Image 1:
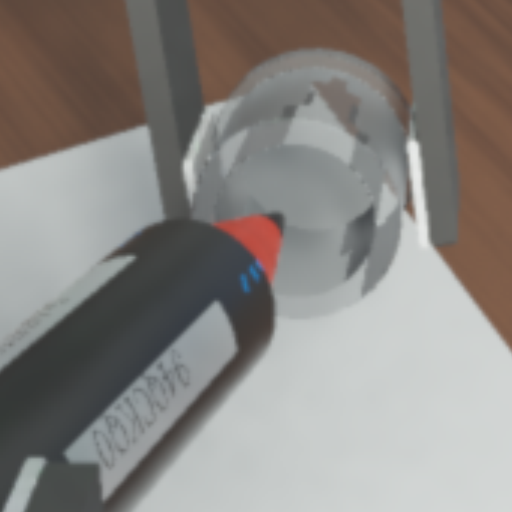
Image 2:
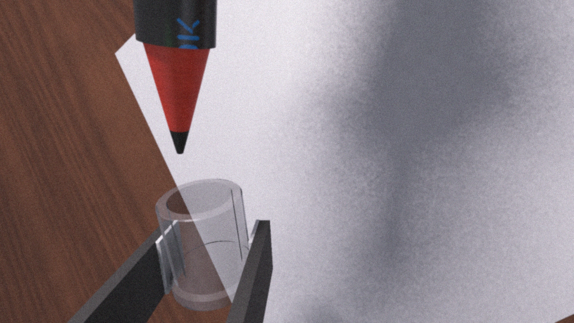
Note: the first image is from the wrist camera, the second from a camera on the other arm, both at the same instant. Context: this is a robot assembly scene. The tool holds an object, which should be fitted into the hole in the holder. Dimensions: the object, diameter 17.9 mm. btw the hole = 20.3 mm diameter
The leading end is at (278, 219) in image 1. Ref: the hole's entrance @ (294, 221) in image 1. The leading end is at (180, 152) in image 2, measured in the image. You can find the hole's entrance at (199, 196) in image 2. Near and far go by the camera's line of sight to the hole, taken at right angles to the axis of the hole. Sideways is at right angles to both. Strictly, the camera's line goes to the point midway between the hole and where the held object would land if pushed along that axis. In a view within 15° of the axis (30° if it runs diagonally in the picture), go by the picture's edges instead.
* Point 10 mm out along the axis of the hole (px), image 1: (286, 248)
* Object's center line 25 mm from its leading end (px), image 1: (203, 292)
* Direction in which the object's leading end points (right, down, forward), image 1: [0.32, -0.27, 0.91]
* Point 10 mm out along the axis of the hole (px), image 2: (194, 167)
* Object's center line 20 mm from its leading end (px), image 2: (178, 79)
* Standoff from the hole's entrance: 17.3 mm
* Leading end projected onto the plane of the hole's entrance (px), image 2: (191, 206)
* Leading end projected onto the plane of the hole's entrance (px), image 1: (293, 175)

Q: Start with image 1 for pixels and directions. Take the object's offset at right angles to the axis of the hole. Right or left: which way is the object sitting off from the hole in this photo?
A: left

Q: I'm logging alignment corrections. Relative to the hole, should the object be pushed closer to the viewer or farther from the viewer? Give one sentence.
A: It should be pushed farther from the viewer.

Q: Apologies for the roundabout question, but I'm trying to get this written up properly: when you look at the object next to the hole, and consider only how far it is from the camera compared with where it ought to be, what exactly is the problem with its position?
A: It's too close to the camera
